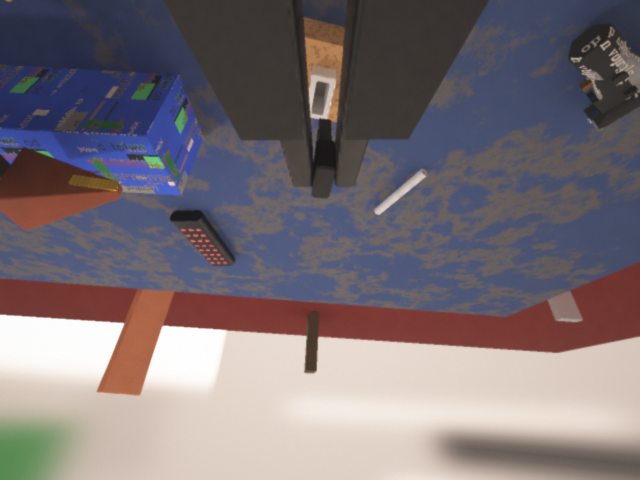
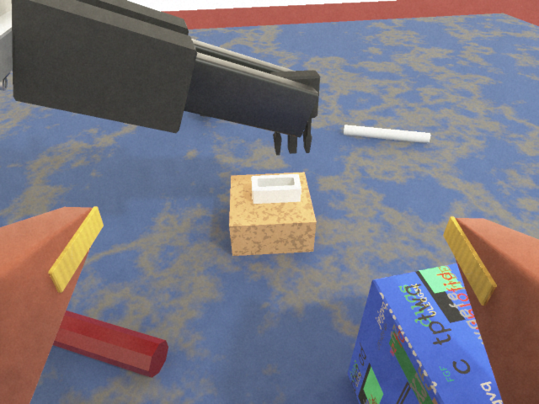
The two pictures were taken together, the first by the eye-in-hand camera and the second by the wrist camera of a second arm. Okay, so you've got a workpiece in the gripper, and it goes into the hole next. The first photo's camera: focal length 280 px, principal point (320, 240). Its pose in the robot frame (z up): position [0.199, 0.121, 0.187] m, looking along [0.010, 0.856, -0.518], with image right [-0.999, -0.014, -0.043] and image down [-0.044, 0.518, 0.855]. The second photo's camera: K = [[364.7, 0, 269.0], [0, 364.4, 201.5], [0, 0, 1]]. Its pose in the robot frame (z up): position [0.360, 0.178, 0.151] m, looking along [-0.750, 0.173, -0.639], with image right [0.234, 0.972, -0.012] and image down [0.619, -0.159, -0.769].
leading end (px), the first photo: (322, 132)
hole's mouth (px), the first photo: (319, 99)
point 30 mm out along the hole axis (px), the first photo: (317, 132)
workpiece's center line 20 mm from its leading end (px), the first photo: (323, 156)
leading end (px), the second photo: (292, 150)
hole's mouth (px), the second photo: (275, 181)
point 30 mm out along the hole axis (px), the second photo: (275, 133)
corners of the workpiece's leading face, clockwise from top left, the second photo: (274, 148), (307, 146), (309, 152), (276, 155)
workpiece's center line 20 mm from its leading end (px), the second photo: (292, 115)
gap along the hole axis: 17 mm
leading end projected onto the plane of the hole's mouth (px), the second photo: (291, 176)
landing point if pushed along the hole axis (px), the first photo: (324, 114)
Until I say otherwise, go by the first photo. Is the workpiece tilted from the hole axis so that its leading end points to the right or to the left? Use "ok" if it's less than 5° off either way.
ok
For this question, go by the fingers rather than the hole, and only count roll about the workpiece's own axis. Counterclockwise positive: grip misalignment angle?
-8.3°
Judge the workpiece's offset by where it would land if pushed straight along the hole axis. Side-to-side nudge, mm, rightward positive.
-3 mm
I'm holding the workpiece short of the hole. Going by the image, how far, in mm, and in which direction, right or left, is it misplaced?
3 mm, right
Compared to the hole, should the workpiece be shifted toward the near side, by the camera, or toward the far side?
Toward the near side, 9 mm.
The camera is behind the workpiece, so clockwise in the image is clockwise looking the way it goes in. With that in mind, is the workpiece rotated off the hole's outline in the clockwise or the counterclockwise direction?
It's rotated off in the counterclockwise direction.
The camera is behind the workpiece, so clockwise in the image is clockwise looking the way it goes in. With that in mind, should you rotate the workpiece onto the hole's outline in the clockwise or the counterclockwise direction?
Rotate it in the clockwise direction.
